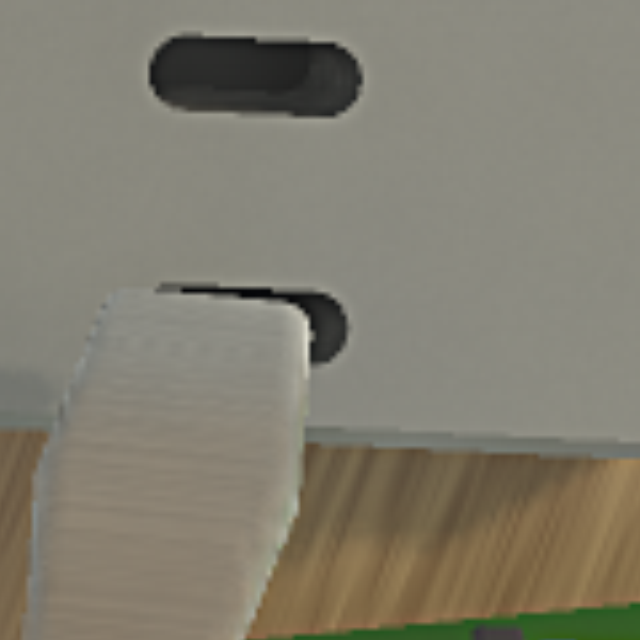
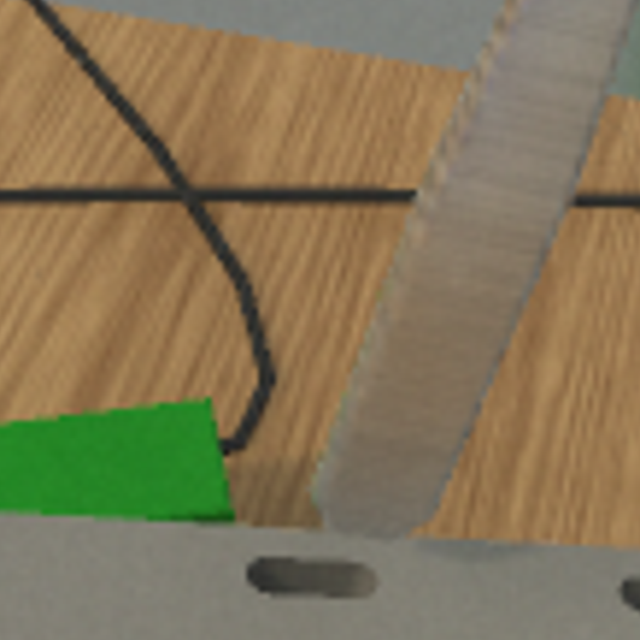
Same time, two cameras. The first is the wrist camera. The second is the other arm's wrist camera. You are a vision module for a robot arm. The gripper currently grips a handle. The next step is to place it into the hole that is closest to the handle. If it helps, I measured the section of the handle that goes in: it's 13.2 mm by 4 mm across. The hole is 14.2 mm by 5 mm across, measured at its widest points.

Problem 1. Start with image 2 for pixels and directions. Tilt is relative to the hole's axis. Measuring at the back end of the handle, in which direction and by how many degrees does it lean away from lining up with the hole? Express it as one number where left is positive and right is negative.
-4°
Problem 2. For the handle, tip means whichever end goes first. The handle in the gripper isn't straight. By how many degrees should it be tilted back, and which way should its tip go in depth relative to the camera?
7°, tip away from the camera
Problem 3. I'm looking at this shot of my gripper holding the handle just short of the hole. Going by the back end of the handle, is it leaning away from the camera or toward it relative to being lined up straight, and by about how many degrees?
Away from the camera, 7°
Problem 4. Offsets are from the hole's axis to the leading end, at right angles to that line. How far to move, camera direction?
0.9 mm away from the camera.
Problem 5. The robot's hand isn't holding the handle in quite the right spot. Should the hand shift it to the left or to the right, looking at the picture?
It should shift it to the left.
